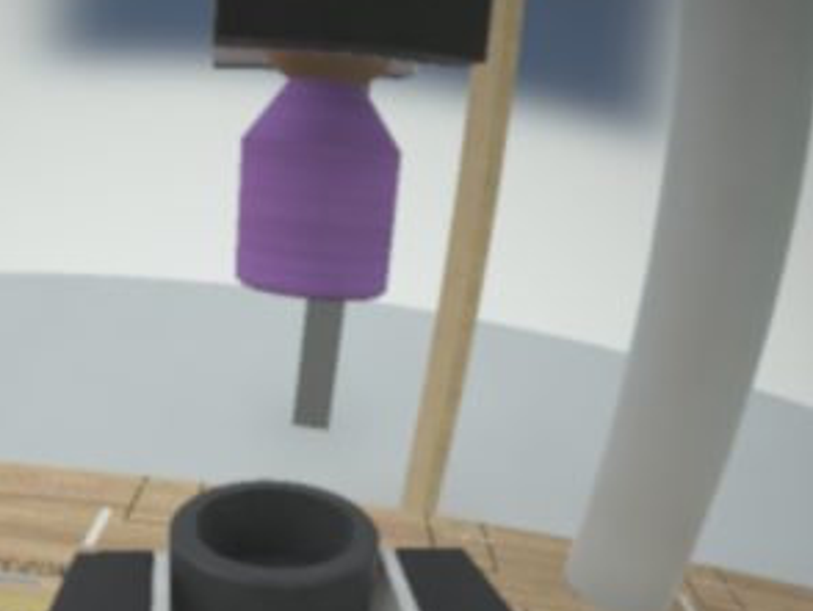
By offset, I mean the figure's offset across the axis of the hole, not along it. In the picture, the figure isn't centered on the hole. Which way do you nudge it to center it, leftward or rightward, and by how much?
Leftward, 2 mm

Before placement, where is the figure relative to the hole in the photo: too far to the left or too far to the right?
It's too far to the right.

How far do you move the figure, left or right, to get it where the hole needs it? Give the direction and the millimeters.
2 mm left

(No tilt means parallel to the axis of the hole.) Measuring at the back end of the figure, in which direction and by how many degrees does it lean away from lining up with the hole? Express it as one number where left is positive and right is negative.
-2°

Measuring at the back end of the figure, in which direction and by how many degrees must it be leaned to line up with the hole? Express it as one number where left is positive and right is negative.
+2°

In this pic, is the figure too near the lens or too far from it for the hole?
Too far

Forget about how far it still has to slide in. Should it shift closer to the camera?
Yes
